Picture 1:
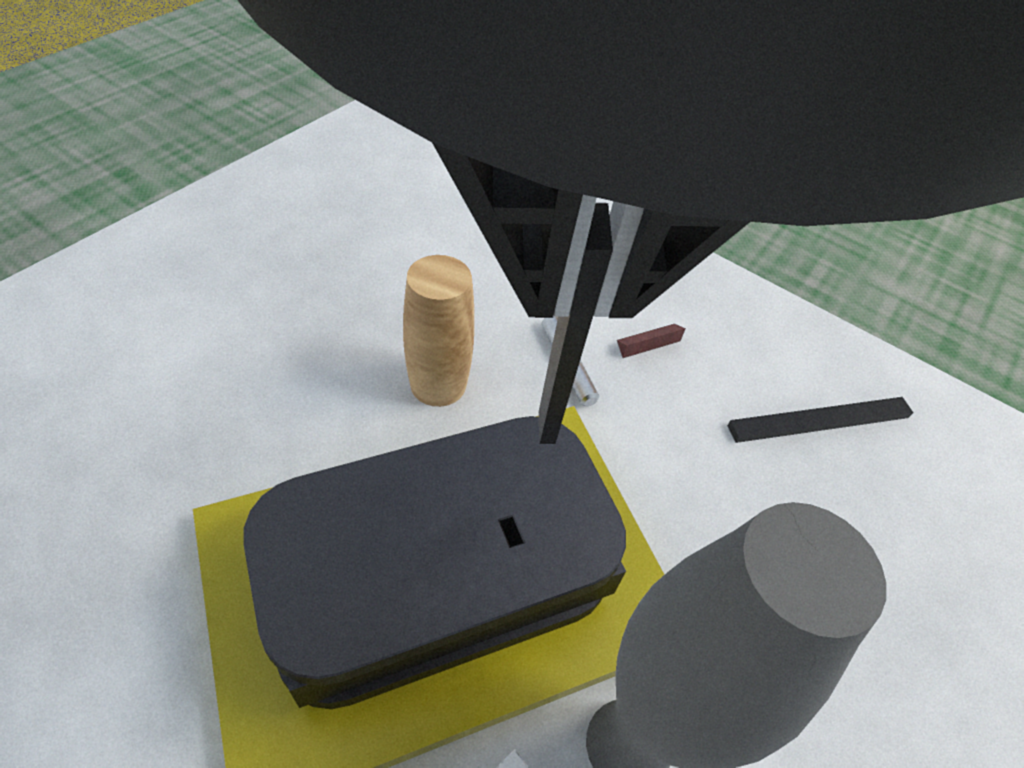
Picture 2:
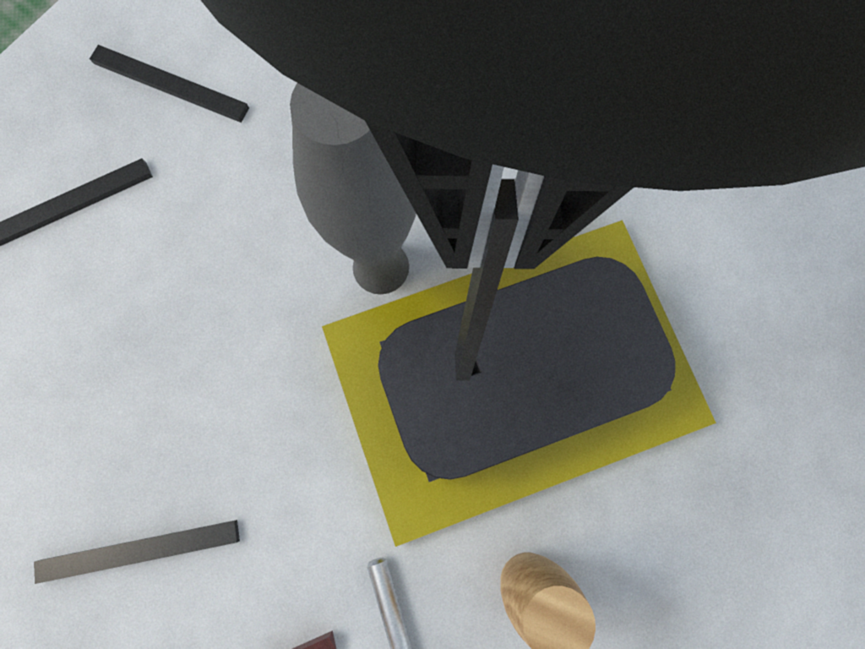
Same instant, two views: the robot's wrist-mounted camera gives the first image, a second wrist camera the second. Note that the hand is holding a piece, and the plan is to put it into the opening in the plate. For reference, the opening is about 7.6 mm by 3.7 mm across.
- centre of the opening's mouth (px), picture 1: (511, 530)
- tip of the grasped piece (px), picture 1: (546, 428)
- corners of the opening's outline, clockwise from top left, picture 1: (499, 520), (512, 515), (524, 542), (510, 546)
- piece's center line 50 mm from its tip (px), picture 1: (577, 306)
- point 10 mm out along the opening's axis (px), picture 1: (515, 512)
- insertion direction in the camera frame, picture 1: [-0.09, 0.62, 0.78]
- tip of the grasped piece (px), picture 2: (462, 366)
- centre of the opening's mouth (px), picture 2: (470, 362)
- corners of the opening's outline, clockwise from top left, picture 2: (460, 353), (471, 349), (480, 371), (469, 375)
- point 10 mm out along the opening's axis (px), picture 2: (472, 357)
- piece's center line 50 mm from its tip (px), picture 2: (487, 266)
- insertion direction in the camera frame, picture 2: [0.00, 0.21, 0.98]
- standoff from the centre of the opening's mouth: 36 mm
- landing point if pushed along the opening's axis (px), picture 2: (456, 382)
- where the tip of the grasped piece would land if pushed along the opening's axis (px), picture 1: (528, 508)
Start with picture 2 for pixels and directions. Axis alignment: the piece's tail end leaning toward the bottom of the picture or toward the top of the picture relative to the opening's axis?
up
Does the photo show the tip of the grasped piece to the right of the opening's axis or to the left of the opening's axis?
left
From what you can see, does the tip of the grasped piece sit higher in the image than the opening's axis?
no
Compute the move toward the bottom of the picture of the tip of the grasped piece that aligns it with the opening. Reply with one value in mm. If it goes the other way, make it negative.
-6
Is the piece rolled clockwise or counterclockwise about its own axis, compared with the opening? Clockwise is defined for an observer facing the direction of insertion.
clockwise
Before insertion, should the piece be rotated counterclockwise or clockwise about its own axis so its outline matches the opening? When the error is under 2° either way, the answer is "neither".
counterclockwise
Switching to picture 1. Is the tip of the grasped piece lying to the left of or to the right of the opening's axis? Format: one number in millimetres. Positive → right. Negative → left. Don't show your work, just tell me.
3
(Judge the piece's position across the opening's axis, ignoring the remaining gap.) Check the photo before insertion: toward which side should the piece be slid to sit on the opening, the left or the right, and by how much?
The left, 3 mm
